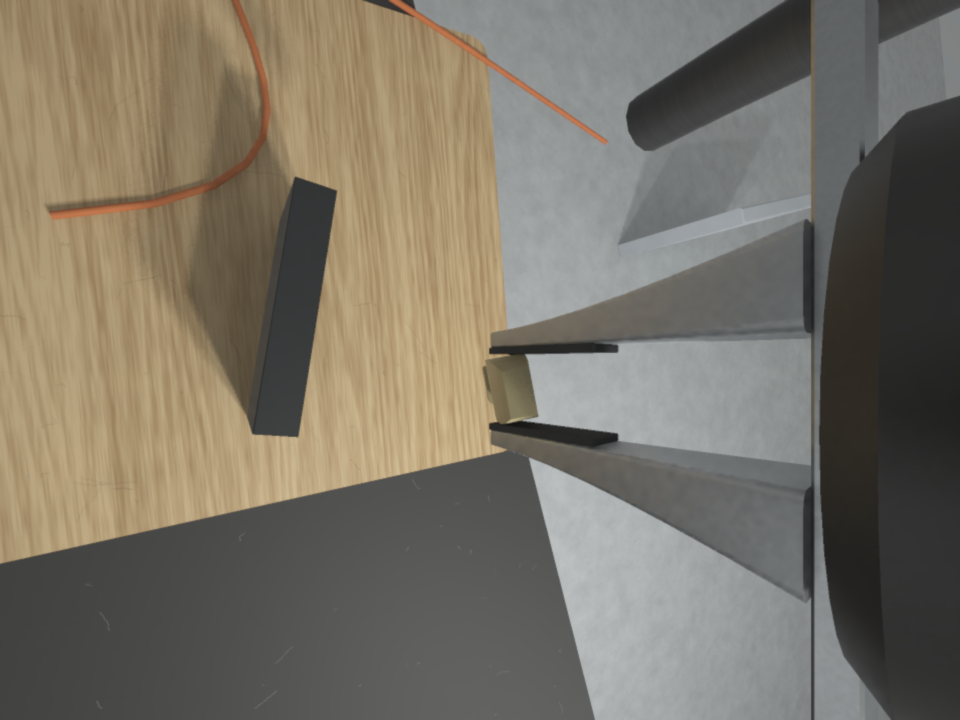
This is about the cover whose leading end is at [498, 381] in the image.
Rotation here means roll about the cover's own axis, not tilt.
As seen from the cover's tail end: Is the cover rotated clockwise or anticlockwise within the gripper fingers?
anticlockwise
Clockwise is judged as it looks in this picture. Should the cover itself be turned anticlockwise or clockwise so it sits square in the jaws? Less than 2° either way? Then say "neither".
clockwise
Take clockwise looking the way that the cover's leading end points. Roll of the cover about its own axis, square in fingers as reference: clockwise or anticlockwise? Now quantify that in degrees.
anticlockwise, 11°
